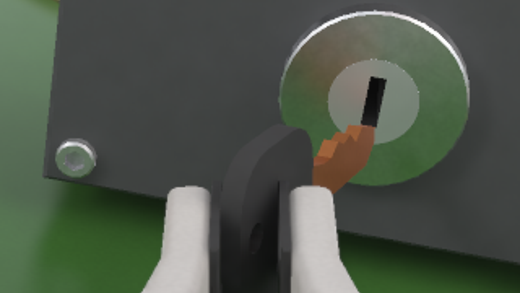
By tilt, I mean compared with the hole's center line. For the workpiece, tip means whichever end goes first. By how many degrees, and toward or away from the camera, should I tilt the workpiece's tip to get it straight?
3 degrees, toward the camera.
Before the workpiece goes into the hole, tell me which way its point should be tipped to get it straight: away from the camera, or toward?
Toward
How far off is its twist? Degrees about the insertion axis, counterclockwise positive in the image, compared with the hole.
+9
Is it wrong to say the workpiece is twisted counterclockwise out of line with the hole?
No
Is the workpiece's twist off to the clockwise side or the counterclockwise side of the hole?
counterclockwise
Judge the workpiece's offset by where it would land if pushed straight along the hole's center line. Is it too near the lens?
No
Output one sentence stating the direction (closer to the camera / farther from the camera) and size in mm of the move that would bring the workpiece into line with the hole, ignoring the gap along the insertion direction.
Move it 2.8 mm closer to the camera.
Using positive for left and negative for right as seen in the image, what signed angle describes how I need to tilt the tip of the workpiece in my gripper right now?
21°
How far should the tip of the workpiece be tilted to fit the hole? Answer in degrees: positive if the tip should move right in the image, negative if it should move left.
-21°
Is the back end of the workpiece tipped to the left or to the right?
left
